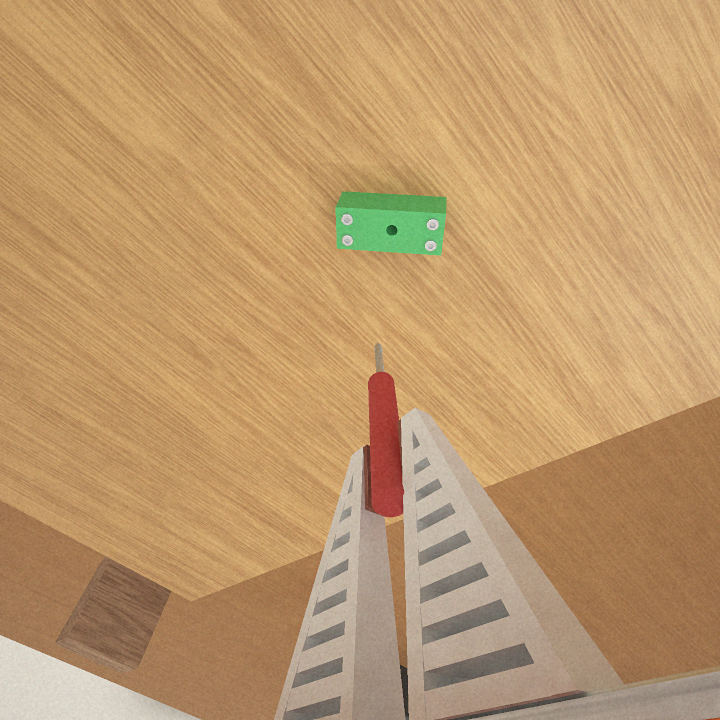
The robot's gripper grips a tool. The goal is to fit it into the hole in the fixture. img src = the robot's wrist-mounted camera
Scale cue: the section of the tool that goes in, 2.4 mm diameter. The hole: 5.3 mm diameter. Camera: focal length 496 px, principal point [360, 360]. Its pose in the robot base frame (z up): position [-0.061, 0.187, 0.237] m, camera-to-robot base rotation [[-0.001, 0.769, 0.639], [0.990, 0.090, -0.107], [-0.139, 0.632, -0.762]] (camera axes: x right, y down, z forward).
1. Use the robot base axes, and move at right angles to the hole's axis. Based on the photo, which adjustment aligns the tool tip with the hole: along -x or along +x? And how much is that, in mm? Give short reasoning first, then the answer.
Move right ≈ -3.1 mm, along [0.14, 0.99, 0.00]
Move farther from the camera ≈ 2.9 mm, along [0.99, -0.14, 0.00]
x: -3.1 × 0.14 + 2.9 × 0.99 = 2.4 mm
Answer: +x, 2.4 mm
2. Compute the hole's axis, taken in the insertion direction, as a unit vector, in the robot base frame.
[0.00, 0.00, -1.00]
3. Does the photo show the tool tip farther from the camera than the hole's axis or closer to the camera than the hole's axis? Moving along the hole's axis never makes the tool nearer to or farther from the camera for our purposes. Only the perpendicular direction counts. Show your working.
Leading end at [377, 342], hole at [391, 230]
Gap along the axis ≈ 89.5 mm
Pushed straight in, it lands at [399, 225]
Its miss has a component of 5.7 px closer to the camera
Scale that way ≈ 2.01 px/mm
Offset = 5.7 / 2.01 = 2.8 mm
Answer: closer
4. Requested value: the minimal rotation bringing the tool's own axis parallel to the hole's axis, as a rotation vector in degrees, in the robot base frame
[8, 14, 0]
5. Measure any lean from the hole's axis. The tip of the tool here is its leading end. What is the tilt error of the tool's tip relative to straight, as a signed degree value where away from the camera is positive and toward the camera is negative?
+15°
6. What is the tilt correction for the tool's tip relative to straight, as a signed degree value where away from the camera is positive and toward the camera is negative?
-15°
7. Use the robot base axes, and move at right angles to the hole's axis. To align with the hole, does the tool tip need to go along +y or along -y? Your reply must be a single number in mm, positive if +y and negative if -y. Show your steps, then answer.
Move right ≈ -3.1 mm, along [0.14, 0.99, 0.00]
Move farther from the camera ≈ 2.9 mm, along [0.99, -0.14, 0.00]
y: -3.1 × 0.99 + 2.9 × -0.14 = -3.5 mm
Answer: -3.5
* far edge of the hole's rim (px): [390, 235]
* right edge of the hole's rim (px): [397, 231]
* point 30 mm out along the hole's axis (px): [385, 261]
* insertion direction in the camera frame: [0.14, -0.63, 0.76]
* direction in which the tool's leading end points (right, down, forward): [0.00, -0.43, 0.90]
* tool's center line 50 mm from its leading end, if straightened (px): [355, 463]
